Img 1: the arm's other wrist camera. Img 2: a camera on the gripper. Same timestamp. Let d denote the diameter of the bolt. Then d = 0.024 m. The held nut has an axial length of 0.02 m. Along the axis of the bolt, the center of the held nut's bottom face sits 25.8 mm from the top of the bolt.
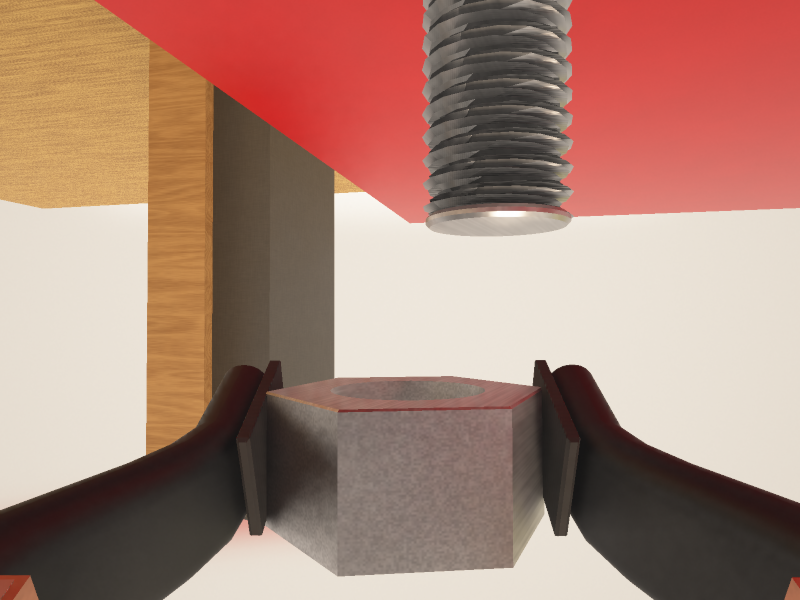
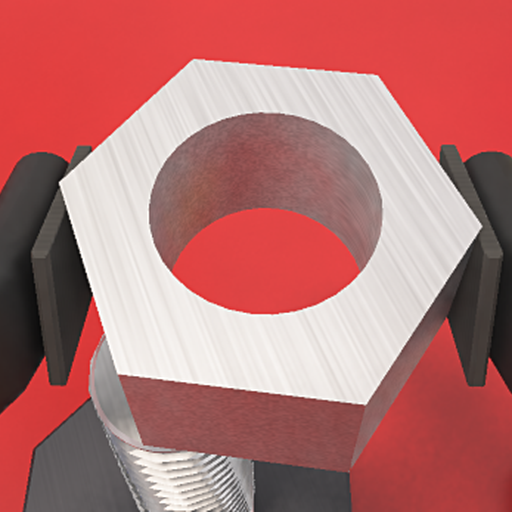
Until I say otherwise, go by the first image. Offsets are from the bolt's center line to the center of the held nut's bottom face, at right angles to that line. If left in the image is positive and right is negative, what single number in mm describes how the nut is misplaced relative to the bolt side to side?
+14.3 mm
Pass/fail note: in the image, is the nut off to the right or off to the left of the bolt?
Off to the left
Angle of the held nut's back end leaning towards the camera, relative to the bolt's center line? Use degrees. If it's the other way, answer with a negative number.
0
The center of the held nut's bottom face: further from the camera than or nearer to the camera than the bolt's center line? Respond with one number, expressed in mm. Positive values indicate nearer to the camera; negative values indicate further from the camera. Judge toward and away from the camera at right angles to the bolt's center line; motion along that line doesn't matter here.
2.0
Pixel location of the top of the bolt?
(497, 227)
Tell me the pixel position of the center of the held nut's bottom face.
(407, 389)
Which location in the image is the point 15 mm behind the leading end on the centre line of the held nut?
(408, 484)
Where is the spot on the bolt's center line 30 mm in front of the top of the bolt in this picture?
(498, 415)
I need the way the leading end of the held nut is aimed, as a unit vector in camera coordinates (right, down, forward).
[0.00, -1.00, 0.03]
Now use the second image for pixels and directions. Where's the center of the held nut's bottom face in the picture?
(265, 293)
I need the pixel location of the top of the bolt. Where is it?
(168, 367)
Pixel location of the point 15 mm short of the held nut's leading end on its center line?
(265, 230)
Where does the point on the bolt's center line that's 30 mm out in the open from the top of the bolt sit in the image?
(145, 269)
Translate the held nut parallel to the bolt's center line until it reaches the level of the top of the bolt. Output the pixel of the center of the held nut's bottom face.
(266, 373)
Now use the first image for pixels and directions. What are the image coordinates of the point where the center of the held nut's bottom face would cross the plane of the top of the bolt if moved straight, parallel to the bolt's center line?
(407, 227)
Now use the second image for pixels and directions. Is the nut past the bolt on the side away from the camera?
No
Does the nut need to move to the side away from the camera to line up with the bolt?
Yes
